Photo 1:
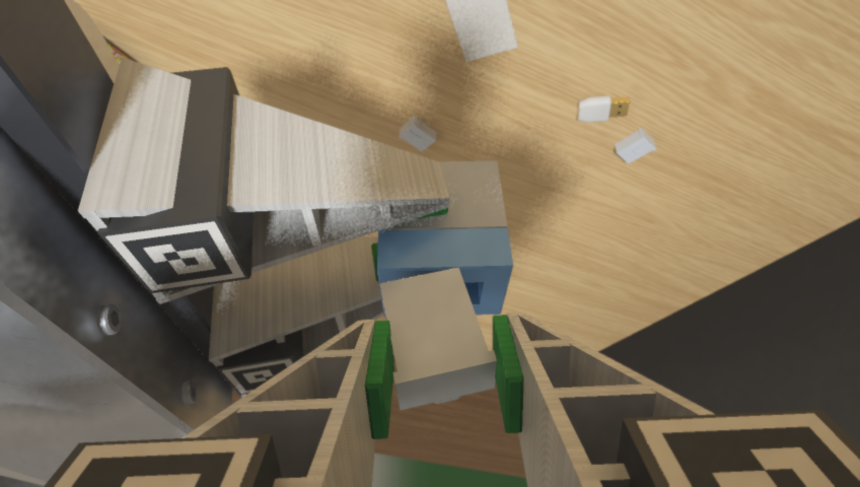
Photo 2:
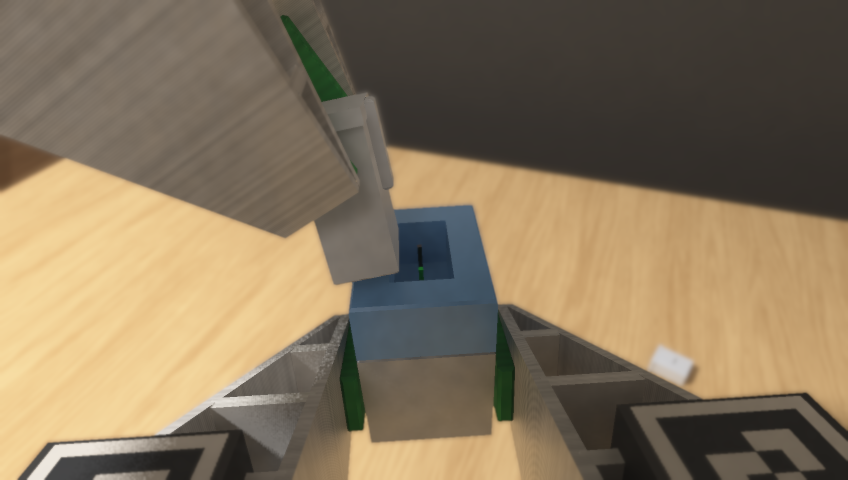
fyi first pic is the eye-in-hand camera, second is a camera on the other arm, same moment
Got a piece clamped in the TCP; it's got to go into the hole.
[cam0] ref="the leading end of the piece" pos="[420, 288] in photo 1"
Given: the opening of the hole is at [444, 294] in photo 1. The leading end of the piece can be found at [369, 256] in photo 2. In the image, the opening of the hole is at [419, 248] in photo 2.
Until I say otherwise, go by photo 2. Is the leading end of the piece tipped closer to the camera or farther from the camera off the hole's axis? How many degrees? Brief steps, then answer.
If it were straight, the piece would be seen about 55° from end-on
It's seen about 67° from end-on
Its tail end leans 67 - 55 = 12° farther from the camera, so its leading end points closer to the camera
=> Closer, 12°
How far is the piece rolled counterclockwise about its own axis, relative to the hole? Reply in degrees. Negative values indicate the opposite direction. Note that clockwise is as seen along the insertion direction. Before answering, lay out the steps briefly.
Across its leading end, its midline runs from [340, 262] to [399, 249]
Matched to the hole, that would run from [340, 261] to [399, 250]
So it's rolled about 2° counterclockwise
=> +2
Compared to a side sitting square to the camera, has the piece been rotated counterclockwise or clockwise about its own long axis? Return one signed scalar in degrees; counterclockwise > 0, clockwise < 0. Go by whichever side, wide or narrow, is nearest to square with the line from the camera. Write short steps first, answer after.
Across its leading end, its midline runs from [340, 262] to [399, 249]
Square to the camera, that would run from [340, 264] to [398, 248]
So it's rolled about 9° clockwise
=> -9
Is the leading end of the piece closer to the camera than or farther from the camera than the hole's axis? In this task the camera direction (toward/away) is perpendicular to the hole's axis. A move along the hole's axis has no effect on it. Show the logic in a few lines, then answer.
Photo 2: leading end at [369, 256], hole at [419, 248]
Photo 1: leading end at [420, 288], hole at [444, 294]
Let g be the gap along the axis, d the offset away from photo 2's camera, and s the offset to the right in photo 2
s ≈ -7.3 mm
In photo 2 it looks -0.6 mm out along the axis: 0.82 g + 0.56 d + 0.03 s = -0.6
In photo 1 it looks -4.4 mm across the axis (right is positive): 1.0 d = -4.4
Solving: g = 2.5 mm, d = -4.4 mm
=> Closer
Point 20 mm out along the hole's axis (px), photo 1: [449, 389]
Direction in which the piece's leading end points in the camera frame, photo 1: [-0.22, -0.70, 0.68]
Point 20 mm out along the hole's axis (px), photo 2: [411, 121]
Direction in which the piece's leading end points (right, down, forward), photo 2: [0.20, 0.90, 0.38]
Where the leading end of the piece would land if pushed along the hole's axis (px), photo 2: [371, 271]
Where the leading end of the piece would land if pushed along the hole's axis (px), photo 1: [420, 276]
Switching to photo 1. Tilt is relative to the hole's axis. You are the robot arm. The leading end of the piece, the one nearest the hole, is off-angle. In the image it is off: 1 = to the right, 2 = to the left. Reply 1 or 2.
2
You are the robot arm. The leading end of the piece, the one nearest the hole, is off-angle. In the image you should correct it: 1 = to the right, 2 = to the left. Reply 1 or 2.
1
